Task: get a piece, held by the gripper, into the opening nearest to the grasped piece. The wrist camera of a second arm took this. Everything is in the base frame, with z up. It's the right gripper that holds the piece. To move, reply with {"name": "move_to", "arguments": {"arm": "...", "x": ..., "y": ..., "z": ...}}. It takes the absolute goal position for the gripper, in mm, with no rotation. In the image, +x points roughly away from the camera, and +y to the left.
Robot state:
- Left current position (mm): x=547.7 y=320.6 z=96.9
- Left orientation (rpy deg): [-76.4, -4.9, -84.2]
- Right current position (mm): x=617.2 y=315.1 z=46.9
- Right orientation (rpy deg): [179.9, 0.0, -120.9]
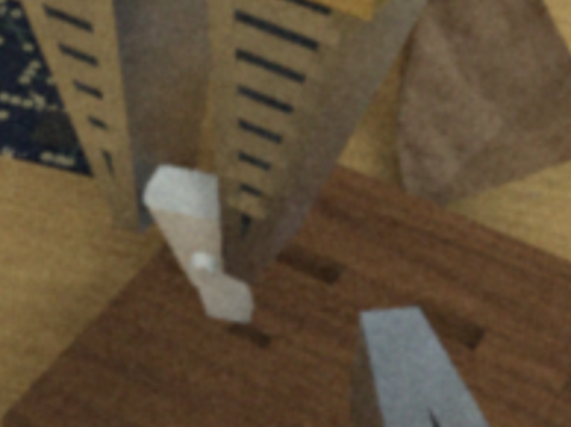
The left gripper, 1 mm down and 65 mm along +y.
{"name": "move_to", "arguments": {"arm": "left", "x": 547.7, "y": 385.6, "z": 95.9}}

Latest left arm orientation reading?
[-76.4, -4.9, -84.2]
